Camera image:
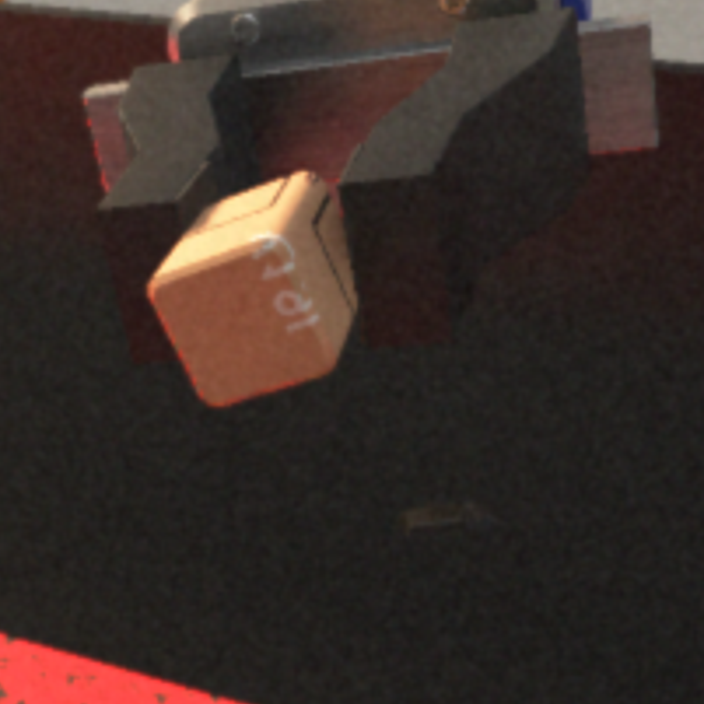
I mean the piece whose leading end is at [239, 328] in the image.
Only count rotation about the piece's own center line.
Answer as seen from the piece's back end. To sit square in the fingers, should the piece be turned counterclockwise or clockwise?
counterclockwise
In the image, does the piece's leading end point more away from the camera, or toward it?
toward
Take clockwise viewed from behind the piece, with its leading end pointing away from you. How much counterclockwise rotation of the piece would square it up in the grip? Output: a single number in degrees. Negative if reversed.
14
